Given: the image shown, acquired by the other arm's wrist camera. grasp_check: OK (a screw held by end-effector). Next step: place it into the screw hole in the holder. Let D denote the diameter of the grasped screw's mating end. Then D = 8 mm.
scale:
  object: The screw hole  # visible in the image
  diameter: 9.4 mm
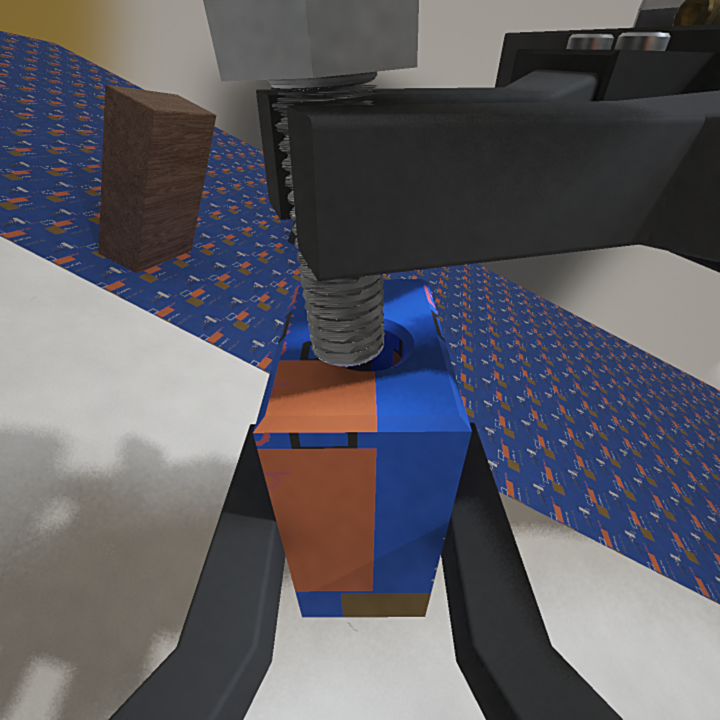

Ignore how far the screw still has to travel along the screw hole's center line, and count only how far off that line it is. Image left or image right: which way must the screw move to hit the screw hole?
Image right

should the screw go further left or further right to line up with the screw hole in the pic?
further right

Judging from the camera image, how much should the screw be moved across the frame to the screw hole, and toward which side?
2 mm toward the right

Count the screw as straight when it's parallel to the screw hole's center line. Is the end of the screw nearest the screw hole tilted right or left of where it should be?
right

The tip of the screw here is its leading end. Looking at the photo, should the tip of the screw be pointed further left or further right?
It should be pointed further left.

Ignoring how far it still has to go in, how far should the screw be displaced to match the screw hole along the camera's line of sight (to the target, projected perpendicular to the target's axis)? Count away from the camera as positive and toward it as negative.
+5 mm

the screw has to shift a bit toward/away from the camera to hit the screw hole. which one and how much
away, 5 mm
